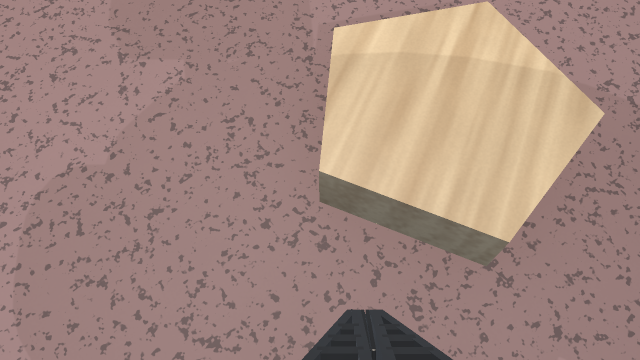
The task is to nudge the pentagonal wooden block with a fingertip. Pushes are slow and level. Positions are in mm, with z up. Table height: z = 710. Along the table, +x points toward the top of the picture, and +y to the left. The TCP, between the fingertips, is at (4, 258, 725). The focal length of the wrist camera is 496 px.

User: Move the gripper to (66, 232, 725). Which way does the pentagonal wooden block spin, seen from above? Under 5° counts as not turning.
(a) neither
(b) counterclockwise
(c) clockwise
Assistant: a

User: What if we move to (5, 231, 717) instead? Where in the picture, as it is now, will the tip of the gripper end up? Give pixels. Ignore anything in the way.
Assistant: (468, 338)
